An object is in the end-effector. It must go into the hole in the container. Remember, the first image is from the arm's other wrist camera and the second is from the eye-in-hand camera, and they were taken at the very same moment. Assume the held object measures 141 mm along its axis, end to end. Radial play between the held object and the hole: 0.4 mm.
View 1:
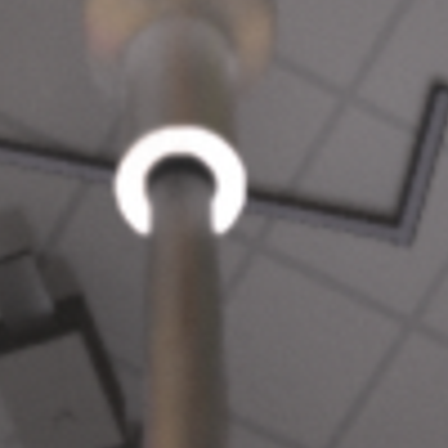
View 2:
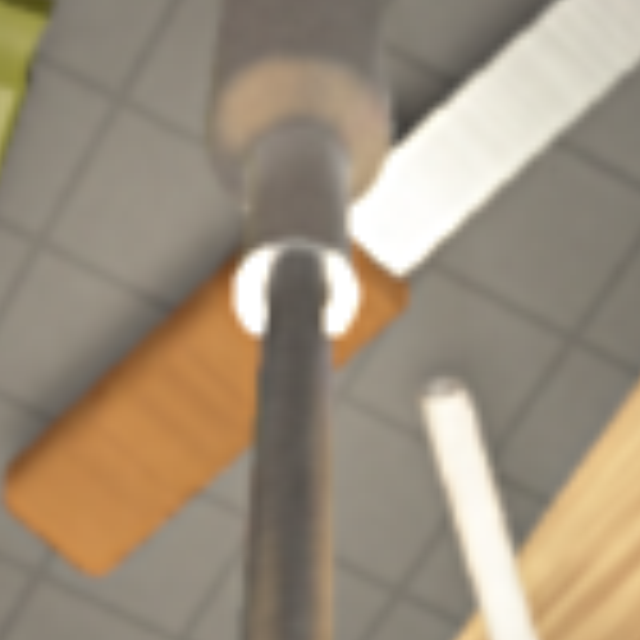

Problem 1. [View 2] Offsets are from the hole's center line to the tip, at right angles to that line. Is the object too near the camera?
Yes
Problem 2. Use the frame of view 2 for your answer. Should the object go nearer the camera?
No
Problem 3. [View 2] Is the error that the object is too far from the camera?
No
